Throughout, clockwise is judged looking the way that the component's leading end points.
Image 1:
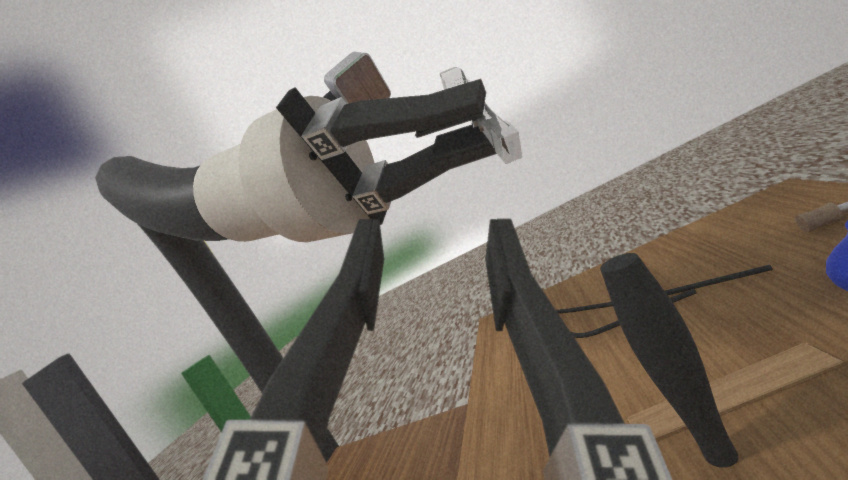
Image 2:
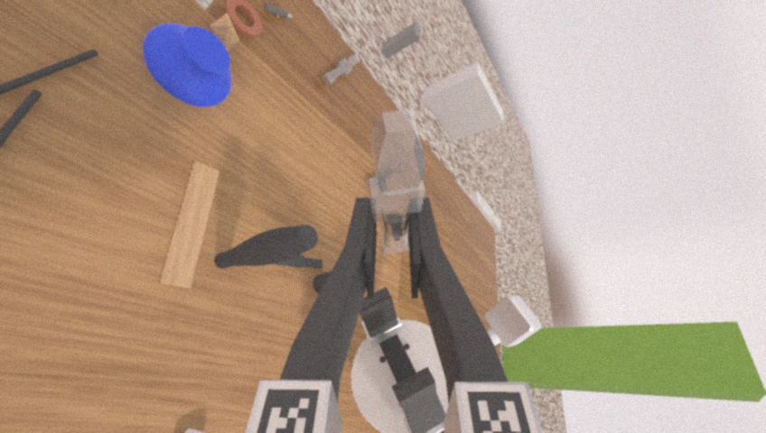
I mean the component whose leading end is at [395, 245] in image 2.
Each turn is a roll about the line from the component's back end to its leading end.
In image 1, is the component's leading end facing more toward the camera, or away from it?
Toward
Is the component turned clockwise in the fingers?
No
